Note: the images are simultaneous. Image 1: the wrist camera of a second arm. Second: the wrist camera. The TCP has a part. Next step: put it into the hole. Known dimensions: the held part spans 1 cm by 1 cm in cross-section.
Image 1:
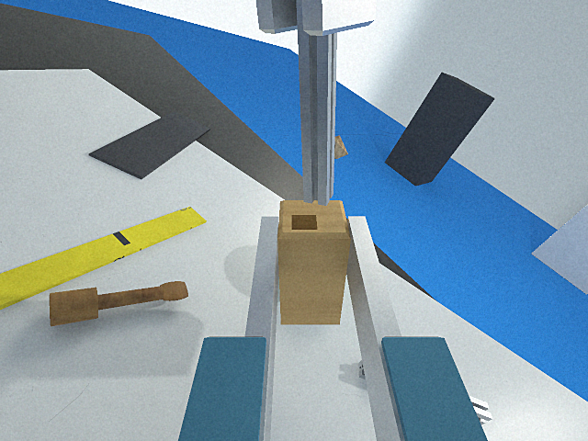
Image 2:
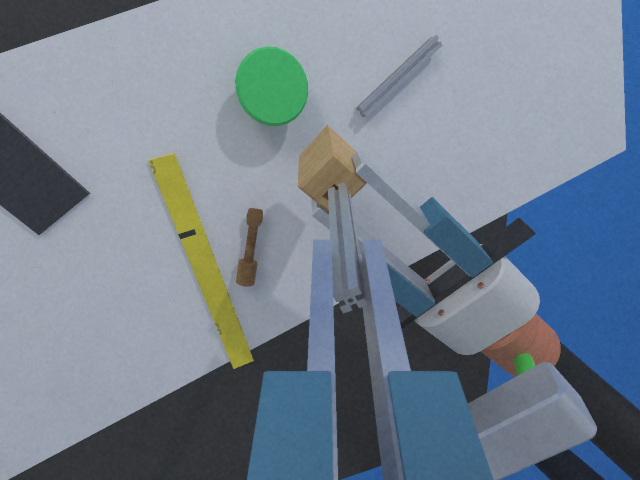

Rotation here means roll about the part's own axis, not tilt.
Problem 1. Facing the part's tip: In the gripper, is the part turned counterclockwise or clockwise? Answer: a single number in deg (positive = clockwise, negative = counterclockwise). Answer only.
24
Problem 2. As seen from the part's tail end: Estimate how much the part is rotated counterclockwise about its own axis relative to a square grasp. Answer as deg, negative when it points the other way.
24
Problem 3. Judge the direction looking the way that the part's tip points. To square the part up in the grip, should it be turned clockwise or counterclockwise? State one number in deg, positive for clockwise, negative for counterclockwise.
24
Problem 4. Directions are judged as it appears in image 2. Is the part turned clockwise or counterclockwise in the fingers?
Counterclockwise
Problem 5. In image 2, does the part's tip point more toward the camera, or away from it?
Away
